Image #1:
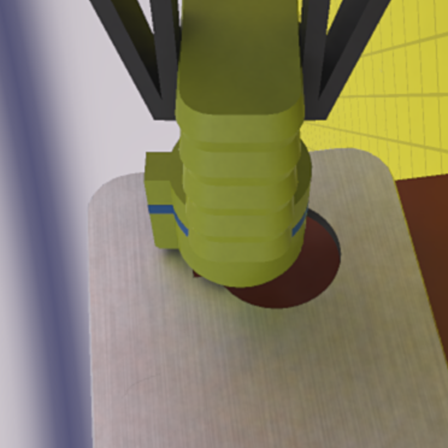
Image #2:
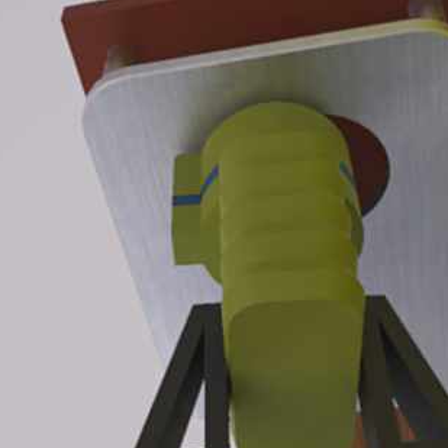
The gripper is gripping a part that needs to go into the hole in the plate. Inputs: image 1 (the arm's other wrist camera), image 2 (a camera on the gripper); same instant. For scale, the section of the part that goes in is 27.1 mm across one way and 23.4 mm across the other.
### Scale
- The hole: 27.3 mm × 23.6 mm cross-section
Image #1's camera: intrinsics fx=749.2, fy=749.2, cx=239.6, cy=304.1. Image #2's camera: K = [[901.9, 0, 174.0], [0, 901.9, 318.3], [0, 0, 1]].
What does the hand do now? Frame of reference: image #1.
Tilt the part's back end 2.3° left, pivoting on its tip. Turn it 7.1° counterclockwise, as seen from its back end. Shift the part 7 mm right and 4 mm closer to the camera. Then push it straight in.
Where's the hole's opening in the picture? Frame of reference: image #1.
(276, 252)
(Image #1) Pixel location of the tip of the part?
(240, 235)
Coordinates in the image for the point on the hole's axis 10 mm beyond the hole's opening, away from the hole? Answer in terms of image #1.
(276, 220)
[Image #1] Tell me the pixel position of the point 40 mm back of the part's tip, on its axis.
(240, 68)
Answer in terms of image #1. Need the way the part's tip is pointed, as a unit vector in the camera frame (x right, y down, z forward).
[0.00, 0.50, 0.87]
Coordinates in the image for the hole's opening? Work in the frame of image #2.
(315, 177)
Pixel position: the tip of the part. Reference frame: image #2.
(273, 163)
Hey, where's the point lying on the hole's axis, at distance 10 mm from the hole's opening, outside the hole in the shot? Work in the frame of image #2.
(318, 217)
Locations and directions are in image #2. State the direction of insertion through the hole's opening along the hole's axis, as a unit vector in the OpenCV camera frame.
[0.06, -0.71, 0.70]
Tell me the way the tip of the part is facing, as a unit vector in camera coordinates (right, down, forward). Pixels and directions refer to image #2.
[0.02, -0.71, 0.71]
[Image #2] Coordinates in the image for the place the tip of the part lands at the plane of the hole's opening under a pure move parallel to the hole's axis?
(273, 161)
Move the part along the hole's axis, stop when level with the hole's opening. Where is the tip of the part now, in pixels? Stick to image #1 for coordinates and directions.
(240, 237)
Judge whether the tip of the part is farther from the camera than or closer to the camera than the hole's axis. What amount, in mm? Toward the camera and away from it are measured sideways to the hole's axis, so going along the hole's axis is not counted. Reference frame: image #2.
Closer, 4 mm
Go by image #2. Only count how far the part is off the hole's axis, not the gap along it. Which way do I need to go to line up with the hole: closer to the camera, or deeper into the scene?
Deeper into the scene.
